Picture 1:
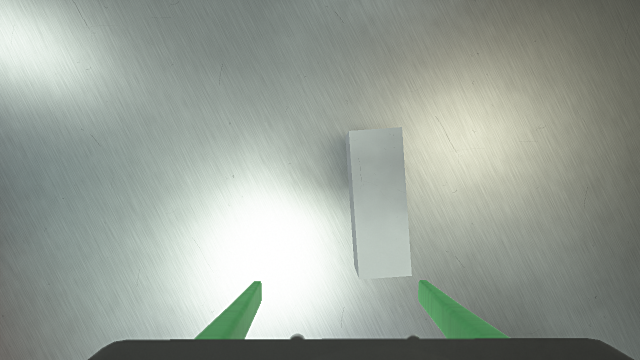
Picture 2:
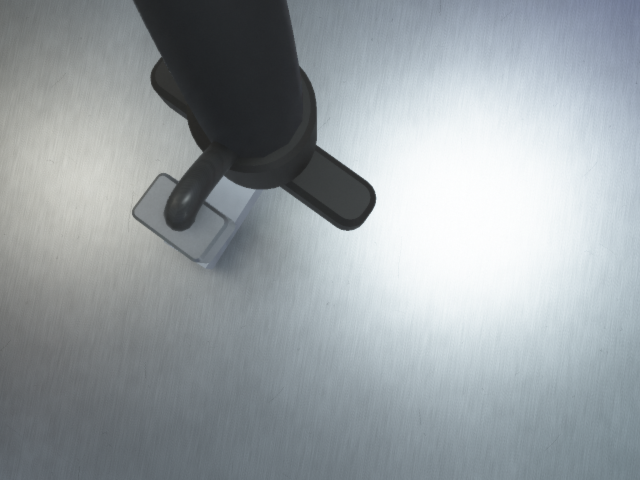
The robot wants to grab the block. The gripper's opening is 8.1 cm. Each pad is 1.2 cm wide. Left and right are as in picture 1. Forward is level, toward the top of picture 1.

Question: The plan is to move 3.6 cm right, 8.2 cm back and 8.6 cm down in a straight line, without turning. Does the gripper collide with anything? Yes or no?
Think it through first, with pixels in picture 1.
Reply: Path of the gripper's tip: (340, 291) to (377, 349)
Height above the table: 13.1 cm to 4.5 cm
Nothing is in the way.
Answer: No
